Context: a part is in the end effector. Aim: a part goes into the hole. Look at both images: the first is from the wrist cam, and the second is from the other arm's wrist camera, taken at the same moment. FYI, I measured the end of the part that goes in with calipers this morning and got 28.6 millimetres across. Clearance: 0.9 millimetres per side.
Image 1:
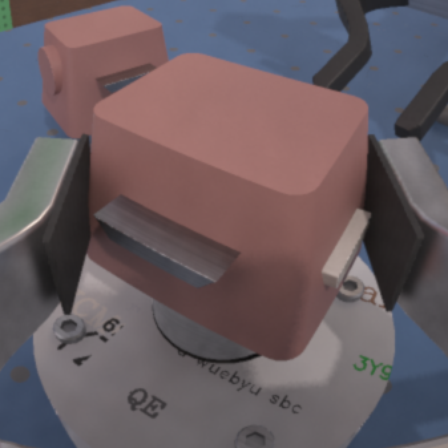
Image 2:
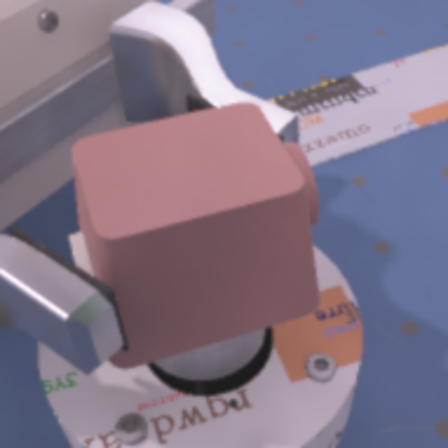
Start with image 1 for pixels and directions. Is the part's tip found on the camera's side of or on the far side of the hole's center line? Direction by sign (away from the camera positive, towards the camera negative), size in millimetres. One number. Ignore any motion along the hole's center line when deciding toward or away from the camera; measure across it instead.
-1.6

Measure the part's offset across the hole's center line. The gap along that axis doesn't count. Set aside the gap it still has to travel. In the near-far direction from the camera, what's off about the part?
It's too near the camera.
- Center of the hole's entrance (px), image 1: (224, 304)
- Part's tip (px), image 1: (222, 305)
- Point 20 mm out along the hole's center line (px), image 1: (228, 243)
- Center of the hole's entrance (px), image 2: (207, 338)
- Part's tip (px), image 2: (203, 329)
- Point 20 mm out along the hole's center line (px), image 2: (201, 283)
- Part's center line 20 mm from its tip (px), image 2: (197, 273)
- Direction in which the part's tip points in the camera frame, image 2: [0.02, 0.65, 0.76]
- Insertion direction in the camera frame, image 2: [0.03, 0.64, 0.76]
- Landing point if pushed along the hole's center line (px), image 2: (204, 333)
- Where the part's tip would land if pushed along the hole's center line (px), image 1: (222, 310)
